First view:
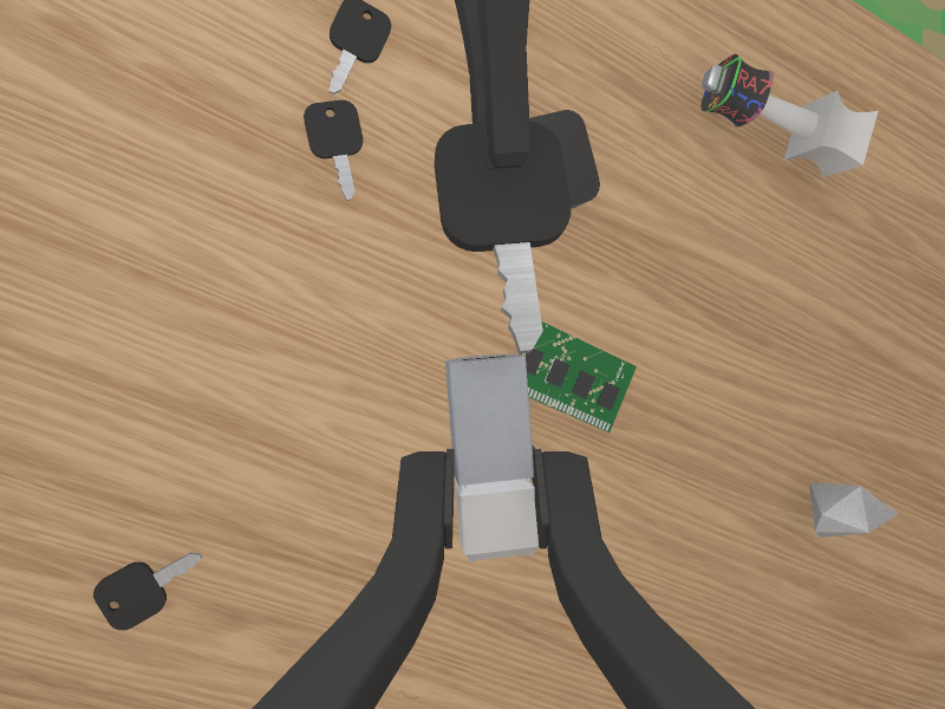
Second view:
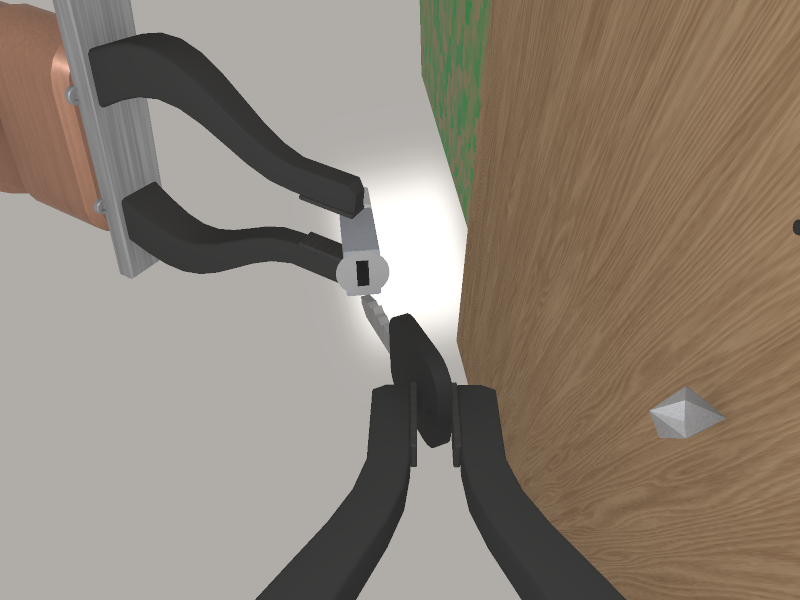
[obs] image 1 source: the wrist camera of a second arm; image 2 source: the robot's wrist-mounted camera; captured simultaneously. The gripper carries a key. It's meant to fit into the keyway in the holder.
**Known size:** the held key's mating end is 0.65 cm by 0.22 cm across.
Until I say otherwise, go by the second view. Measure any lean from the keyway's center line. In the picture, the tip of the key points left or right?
left
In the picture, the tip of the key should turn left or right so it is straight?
right
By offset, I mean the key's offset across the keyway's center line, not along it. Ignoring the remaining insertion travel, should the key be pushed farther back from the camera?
No.
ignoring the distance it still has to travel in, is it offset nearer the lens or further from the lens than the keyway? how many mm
further from the lens, 7.1 mm
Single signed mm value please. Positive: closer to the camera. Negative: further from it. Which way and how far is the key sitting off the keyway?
-7.1
